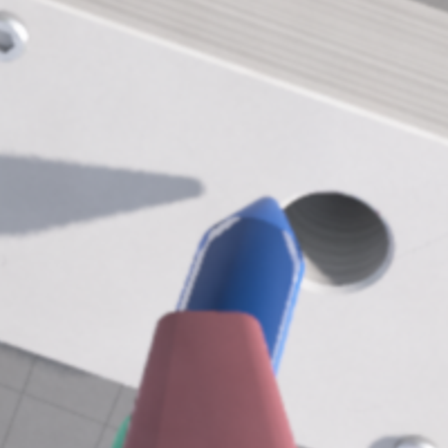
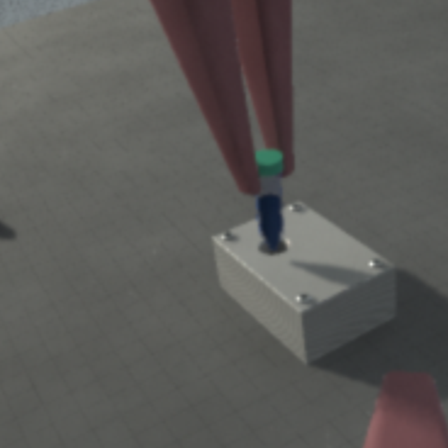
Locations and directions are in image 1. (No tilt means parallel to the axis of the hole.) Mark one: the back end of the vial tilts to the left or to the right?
left

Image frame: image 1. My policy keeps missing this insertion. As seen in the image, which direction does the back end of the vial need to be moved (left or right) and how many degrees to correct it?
Right, 2 degrees

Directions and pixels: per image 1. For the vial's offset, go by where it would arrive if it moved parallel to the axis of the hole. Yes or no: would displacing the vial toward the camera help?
No

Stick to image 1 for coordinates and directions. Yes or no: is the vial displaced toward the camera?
Yes

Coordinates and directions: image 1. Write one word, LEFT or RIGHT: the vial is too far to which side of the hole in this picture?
LEFT
